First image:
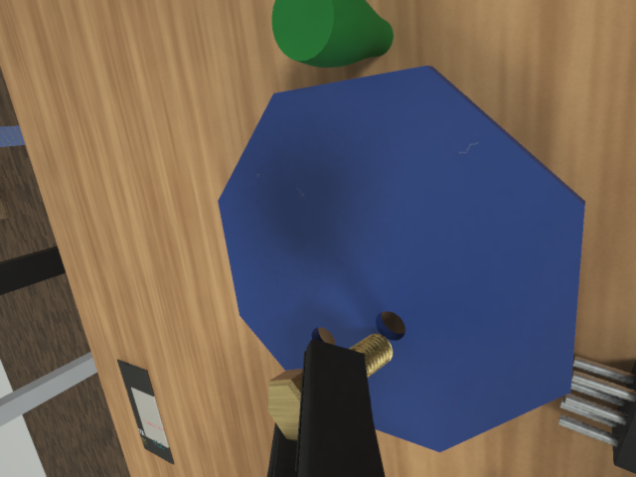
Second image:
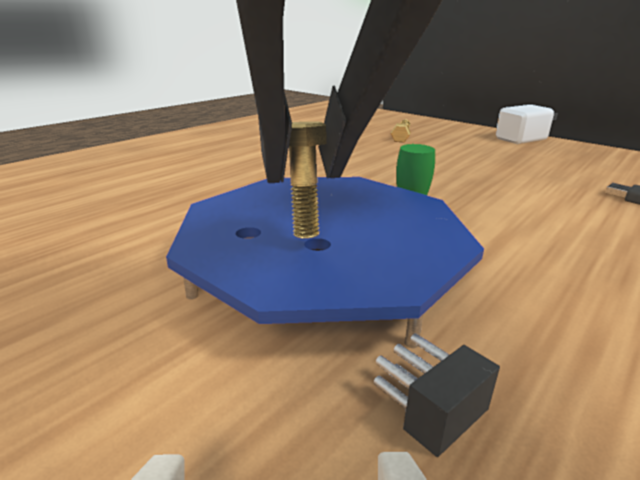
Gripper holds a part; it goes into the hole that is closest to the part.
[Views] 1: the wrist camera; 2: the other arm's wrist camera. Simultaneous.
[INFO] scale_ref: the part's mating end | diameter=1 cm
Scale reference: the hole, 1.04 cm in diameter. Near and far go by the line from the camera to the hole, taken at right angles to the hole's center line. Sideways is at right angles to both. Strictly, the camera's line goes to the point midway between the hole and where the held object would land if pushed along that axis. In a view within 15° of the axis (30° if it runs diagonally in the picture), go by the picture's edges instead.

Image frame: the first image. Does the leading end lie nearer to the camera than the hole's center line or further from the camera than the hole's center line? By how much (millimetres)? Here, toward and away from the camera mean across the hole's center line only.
Further, 4.8 mm

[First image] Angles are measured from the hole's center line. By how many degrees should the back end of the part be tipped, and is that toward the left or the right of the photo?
10°, toward the right.
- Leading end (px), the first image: x=380, y=347
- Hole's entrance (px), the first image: x=390, y=326
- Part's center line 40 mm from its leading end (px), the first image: x=289, y=410
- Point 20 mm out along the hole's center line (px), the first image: x=361, y=358
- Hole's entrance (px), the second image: x=317, y=244
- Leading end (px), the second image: x=306, y=234
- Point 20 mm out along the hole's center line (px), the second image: x=318, y=196
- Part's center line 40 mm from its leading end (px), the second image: x=301, y=125
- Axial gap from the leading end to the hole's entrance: 5.6 mm
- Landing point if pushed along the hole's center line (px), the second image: x=306, y=247
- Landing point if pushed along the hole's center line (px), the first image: x=387, y=338

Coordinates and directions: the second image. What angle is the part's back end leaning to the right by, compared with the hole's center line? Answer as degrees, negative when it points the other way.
-3

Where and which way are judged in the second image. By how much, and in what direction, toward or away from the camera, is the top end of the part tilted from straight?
9° away from the camera

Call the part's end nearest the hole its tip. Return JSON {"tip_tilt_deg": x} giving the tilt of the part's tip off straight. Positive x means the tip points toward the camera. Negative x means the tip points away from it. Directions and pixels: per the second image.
{"tip_tilt_deg": 9}
